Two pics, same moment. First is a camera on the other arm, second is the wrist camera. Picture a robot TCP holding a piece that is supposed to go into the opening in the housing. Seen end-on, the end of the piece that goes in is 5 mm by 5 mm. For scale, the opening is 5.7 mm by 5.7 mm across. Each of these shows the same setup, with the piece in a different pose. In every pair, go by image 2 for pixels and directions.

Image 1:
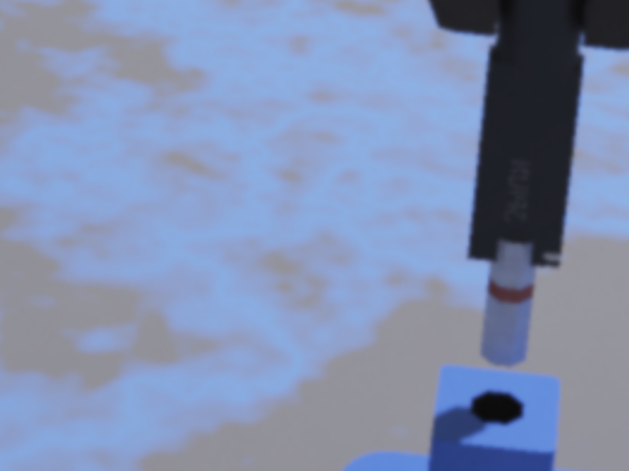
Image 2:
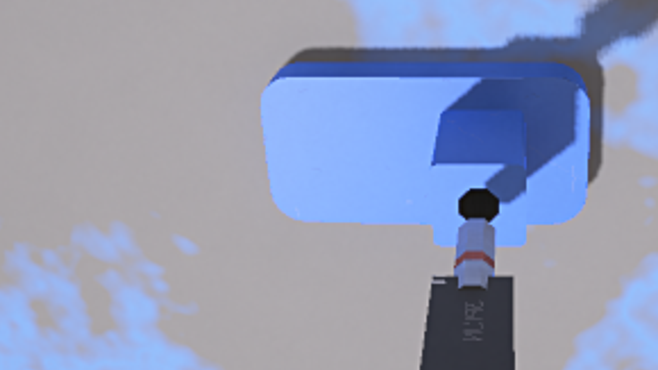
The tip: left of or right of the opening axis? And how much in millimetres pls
0.0 mm
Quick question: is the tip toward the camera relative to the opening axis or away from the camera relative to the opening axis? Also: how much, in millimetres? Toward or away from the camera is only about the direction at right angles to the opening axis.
0.0 mm
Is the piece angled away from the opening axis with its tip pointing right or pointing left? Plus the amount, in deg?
0°

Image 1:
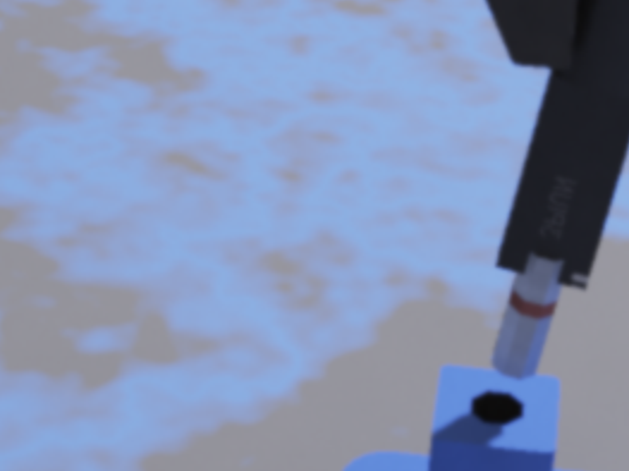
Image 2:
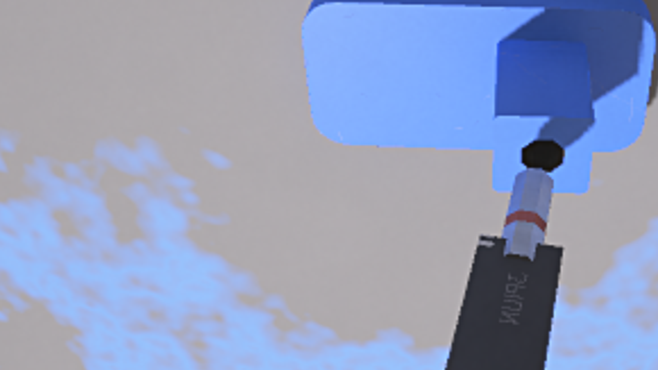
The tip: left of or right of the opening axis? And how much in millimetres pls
left, 1.2 mm
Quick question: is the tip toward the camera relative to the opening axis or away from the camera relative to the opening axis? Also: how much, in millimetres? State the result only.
toward, 1.0 mm
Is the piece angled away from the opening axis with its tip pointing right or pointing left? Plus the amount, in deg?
right, 8°
